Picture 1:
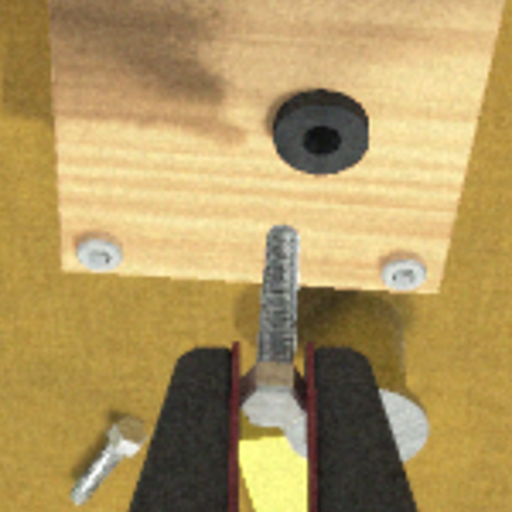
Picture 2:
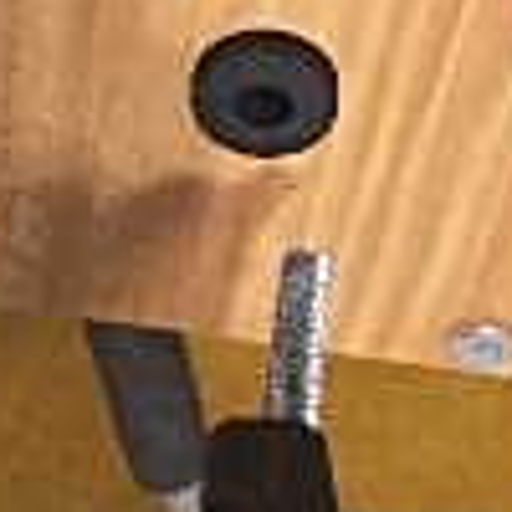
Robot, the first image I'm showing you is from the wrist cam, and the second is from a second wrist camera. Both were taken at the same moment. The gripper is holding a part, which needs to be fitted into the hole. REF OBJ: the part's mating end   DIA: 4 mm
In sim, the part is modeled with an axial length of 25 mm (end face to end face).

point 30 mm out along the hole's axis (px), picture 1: (323, 339)
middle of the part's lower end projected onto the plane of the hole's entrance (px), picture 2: (310, 151)
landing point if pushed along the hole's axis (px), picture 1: (284, 165)
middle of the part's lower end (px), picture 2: (307, 261)
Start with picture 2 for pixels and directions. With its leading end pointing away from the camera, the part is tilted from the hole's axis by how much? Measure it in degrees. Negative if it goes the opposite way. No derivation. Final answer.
-1
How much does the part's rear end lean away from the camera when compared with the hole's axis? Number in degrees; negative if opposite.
1
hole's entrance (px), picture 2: (264, 107)
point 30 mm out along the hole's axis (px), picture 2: (246, 420)
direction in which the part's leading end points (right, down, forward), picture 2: [0.11, -0.69, 0.71]
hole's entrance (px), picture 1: (321, 140)
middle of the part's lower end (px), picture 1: (283, 235)
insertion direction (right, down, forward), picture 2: [0.04, -0.68, 0.73]
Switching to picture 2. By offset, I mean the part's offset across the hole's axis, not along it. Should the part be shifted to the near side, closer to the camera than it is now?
Yes
